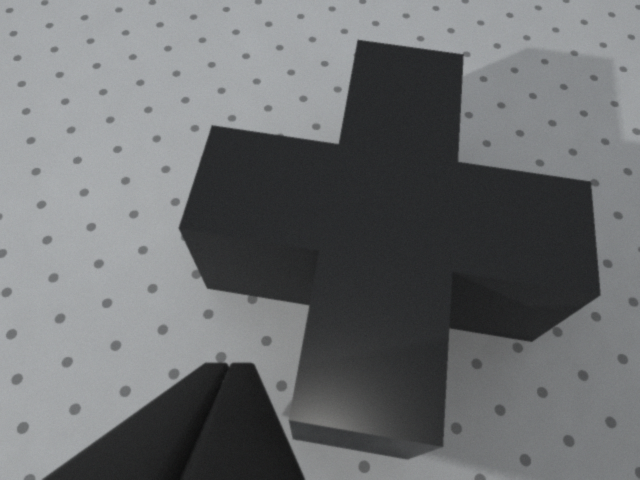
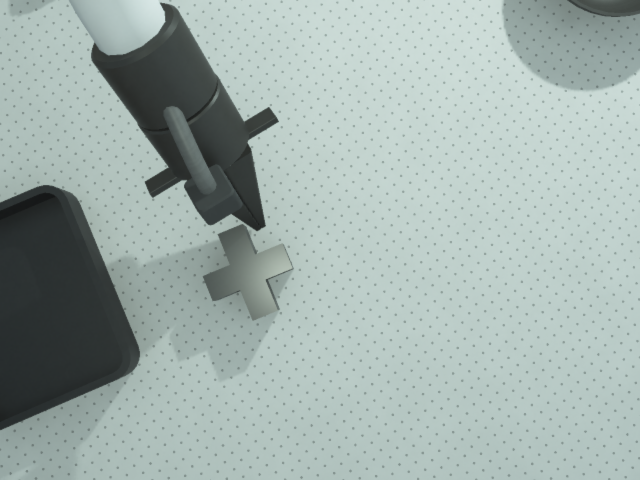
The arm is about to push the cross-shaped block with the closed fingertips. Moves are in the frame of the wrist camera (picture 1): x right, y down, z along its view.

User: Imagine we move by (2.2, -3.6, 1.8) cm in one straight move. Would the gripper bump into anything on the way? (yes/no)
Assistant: yes
